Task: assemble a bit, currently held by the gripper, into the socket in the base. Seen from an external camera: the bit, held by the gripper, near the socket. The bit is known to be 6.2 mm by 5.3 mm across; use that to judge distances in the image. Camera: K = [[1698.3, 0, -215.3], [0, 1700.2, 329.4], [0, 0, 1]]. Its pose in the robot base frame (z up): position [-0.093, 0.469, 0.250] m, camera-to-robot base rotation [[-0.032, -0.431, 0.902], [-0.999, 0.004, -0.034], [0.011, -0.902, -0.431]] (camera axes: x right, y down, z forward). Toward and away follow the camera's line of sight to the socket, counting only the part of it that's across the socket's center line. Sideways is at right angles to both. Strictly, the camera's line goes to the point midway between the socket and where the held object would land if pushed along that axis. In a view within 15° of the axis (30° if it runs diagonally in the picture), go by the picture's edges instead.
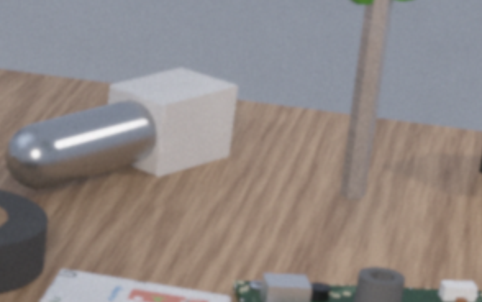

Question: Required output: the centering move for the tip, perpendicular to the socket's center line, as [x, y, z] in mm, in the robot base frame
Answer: [-1.9, -10.3, 0.0]
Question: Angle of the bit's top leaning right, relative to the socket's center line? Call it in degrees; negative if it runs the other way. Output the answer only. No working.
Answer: -1.2
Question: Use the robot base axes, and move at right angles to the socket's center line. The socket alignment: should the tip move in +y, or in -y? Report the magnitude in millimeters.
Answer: 10.3 mm -y
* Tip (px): (352, 196)
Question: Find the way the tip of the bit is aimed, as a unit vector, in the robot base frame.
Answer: [0.06, -0.05, -1.00]
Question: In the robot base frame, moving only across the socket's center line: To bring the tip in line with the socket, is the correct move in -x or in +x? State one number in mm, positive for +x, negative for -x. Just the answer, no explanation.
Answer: -1.9
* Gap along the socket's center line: 20.8 mm
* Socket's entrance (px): (381, 275)
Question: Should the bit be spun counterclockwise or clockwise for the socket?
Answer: Clockwise
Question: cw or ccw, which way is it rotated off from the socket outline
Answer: ccw
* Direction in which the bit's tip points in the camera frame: [0.04, 0.87, 0.49]
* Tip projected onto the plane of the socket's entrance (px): (339, 272)
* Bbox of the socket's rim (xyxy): [369, 270, 394, 280]
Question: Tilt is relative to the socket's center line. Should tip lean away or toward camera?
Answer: toward
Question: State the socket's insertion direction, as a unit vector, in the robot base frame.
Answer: [0.00, 0.00, -1.00]
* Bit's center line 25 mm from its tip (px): (365, 101)
